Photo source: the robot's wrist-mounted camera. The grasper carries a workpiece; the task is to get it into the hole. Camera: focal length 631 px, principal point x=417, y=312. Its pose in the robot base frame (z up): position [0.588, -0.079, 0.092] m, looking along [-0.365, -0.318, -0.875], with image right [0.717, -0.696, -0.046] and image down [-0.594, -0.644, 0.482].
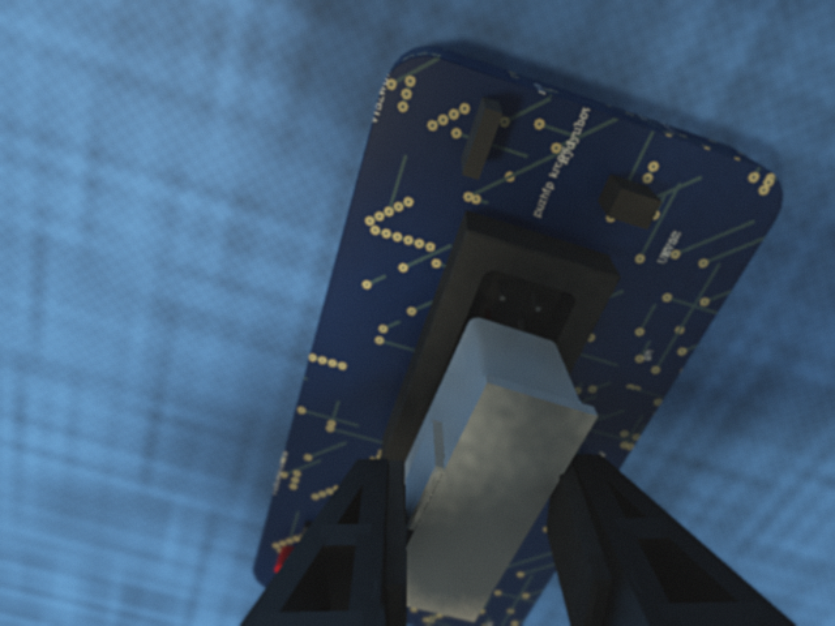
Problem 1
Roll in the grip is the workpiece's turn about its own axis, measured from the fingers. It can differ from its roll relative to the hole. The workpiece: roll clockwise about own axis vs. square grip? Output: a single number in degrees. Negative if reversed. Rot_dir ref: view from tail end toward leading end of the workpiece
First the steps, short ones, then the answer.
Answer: Across its leading end, its midline runs from x=426, y=415 to x=508, y=439
Square in the fingers, that would run from x=423, y=428 to x=511, y=426
So it's rolled about 21° clockwise
Final answer: 21
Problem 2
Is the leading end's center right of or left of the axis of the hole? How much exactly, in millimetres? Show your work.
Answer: Leading end at x=467, y=427, hole at x=488, y=382
Gap along the axis ≈ 5.7 mm
Pushed straight in, it lands at x=466, y=406
Its miss has a component of 22.6 px left
Scale that way ≈ 5.9 px/mm
Offset = 22.6 / 5.9 = 3.8 mm
Final answer: left, 3.8 mm
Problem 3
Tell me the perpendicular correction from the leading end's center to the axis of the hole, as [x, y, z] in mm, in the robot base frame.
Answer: [5.9, 1.2, 0.0]
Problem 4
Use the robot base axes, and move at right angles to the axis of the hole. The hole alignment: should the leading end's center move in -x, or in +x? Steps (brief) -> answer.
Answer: Move right ≈ 3.8 mm, along [0.78, -0.62, 0.00]
Move away from the camera ≈ -4.6 mm, along [-0.62, -0.78, 0.00]
x: 3.8 × 0.78 + -4.6 × -0.62 = 5.8 mm
Final answer: +x
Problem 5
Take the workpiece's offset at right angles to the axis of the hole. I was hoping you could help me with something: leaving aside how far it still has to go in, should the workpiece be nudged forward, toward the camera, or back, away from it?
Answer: forward
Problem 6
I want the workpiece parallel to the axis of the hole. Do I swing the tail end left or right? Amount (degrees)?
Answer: left, 4 deg
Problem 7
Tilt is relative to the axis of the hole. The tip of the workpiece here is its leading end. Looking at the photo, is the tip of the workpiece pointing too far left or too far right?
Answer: It's pointing too far left.
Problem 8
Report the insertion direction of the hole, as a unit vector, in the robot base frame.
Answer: [0.00, 0.00, -1.00]
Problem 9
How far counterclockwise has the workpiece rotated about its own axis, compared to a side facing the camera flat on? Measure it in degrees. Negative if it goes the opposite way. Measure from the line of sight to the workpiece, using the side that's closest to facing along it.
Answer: -29
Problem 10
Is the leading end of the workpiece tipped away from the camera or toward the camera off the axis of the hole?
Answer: away
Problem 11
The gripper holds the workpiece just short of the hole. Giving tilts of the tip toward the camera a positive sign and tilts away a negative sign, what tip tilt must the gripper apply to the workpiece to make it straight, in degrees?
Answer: +2°
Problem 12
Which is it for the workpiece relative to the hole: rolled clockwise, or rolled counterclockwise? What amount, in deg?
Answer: clockwise, 3 deg
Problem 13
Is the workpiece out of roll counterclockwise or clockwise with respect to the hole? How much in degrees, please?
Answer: clockwise, 3 deg
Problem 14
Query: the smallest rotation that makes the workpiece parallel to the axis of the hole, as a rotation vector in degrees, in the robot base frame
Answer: [-1, -4, 0]
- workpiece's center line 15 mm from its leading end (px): x=476, y=491
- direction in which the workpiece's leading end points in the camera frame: [-0.02, -0.45, 0.89]
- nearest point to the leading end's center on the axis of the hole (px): x=489, y=403
